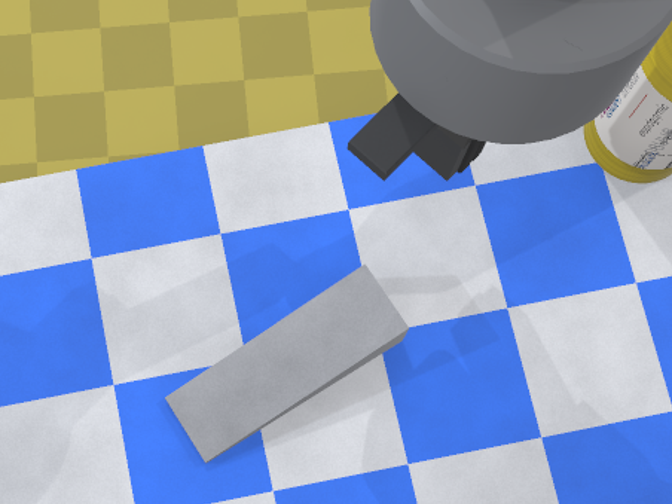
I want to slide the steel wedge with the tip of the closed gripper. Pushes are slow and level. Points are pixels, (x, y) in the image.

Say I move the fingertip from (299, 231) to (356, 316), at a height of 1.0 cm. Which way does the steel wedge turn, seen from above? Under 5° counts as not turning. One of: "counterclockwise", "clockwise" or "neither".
clockwise
